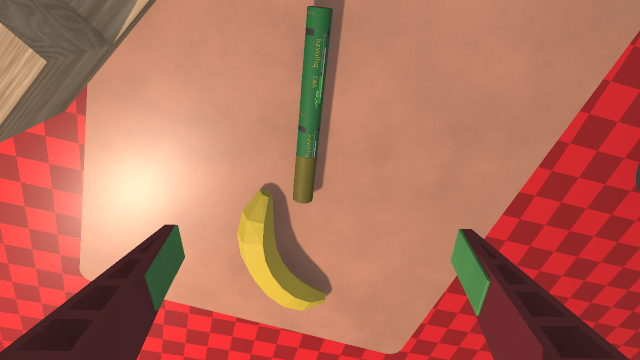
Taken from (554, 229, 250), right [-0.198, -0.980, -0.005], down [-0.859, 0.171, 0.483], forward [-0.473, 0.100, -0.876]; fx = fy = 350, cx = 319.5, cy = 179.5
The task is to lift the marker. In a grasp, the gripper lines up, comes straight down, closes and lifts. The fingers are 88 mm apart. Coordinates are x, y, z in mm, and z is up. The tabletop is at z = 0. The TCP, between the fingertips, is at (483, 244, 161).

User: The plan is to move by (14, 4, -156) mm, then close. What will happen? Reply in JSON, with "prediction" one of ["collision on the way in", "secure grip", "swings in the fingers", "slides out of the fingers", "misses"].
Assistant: {"prediction": "secure grip"}

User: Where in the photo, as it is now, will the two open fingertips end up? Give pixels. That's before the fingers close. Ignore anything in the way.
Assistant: (247, 84) and (373, 86)

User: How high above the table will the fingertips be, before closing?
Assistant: 4 mm

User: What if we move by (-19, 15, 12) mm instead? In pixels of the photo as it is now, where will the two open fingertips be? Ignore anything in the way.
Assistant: (147, 317) and (418, 321)

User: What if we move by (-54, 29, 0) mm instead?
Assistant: (166, 355) and (384, 358)

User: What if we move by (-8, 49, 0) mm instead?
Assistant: (56, 280) and (310, 283)

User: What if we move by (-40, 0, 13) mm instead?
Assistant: (212, 354) and (468, 358)
